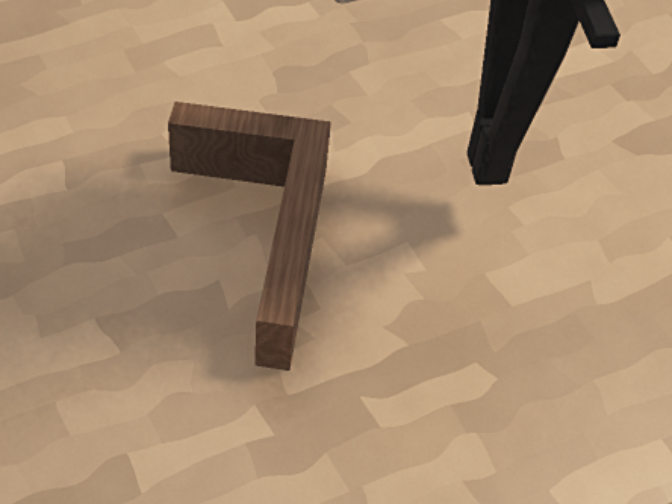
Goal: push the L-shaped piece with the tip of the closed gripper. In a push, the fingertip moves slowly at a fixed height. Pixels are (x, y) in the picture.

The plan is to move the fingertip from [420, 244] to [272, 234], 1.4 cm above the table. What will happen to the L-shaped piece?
It slides, and turns clockwise by about 10° (seen from above).
